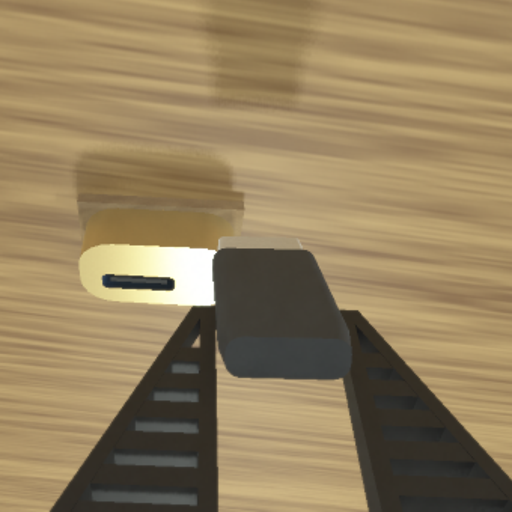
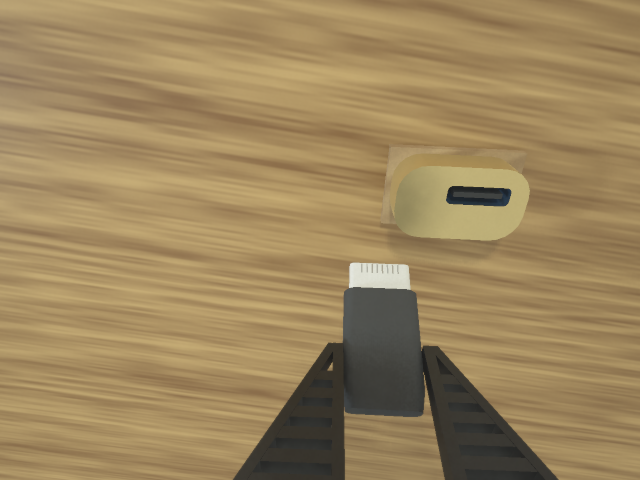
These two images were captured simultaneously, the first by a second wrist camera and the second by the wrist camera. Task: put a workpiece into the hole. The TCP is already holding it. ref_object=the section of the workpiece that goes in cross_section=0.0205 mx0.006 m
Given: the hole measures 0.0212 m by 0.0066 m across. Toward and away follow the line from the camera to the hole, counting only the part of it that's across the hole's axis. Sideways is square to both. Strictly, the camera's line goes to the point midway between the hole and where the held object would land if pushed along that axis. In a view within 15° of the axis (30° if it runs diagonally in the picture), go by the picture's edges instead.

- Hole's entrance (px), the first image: (138, 282)
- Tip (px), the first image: (258, 247)
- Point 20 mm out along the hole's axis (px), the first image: (131, 345)
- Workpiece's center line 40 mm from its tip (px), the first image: (281, 333)
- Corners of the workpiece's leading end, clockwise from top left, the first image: (218, 235), (300, 237), (298, 259), (217, 257)
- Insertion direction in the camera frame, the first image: [0.04, -0.66, 0.75]
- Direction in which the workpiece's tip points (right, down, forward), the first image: [0.02, -0.25, 0.97]
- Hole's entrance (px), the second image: (478, 196)
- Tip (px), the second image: (378, 267)
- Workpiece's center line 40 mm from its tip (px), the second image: (382, 383)
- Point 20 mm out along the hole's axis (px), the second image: (499, 223)
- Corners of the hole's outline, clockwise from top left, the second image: (448, 185), (512, 188), (507, 206), (445, 203)
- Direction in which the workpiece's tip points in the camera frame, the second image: [0.05, -0.83, 0.56]
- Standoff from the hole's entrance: 6.5 mm
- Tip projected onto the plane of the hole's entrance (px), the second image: (377, 257)
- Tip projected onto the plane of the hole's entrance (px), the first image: (257, 228)
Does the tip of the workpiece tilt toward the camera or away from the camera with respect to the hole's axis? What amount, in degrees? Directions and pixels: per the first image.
Away, 27°
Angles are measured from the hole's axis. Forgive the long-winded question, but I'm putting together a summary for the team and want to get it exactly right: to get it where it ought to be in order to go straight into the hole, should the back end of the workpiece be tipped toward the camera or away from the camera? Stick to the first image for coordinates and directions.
Away
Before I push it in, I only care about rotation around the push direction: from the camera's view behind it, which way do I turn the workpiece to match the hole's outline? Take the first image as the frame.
Clockwise
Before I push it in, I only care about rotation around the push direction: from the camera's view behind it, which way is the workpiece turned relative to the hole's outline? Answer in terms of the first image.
Counterclockwise
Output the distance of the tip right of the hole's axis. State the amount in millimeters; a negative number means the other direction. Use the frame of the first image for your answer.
32.0
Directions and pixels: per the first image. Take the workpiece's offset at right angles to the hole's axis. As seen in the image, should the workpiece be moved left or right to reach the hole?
Left
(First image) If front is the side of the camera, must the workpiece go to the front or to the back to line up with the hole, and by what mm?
To the back, 25.2 mm.
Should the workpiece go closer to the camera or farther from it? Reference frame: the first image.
Farther
